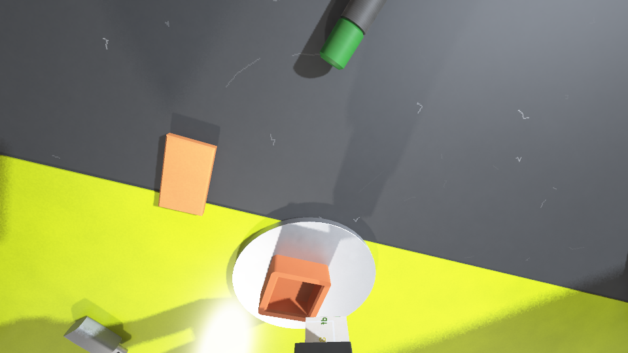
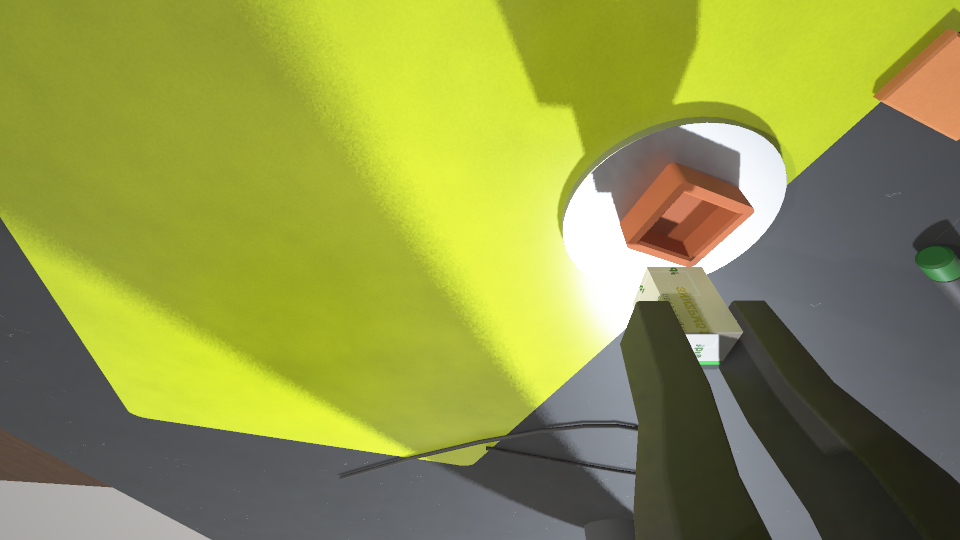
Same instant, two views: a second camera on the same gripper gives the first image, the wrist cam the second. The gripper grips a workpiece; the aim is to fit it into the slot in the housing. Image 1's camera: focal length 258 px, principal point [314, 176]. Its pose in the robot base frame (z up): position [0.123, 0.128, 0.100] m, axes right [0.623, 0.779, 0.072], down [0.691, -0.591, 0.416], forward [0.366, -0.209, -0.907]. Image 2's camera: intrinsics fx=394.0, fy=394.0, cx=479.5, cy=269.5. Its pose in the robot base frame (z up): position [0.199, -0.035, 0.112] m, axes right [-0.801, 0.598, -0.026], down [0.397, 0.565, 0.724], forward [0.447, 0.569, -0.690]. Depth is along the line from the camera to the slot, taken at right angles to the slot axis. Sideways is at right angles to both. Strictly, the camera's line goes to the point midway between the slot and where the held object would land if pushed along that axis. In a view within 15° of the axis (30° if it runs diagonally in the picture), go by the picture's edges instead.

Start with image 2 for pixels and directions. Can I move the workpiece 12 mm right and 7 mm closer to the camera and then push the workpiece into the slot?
No. Swing the workpiece's tail end 4 degrees left and 2 degrees farther from the camera, pivoting on its leading end. Roll it 21 degrees clockwise, as seen from its tail end. Then make that move, and push it straight in.

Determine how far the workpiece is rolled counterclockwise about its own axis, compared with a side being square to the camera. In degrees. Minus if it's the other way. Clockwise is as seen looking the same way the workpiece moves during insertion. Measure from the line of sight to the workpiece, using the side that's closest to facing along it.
-34
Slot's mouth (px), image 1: [293, 298]
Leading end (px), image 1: [326, 329]
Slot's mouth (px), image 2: [687, 229]
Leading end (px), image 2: [665, 285]
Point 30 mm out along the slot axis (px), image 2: [727, 306]
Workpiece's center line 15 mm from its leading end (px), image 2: [684, 323]
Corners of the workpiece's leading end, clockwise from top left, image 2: [646, 266], [701, 265], [682, 303], [632, 303]
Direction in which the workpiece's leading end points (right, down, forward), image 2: [-0.01, -0.67, 0.74]
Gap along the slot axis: 12 mm
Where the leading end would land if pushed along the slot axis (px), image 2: [654, 259]
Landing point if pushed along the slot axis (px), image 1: [323, 305]
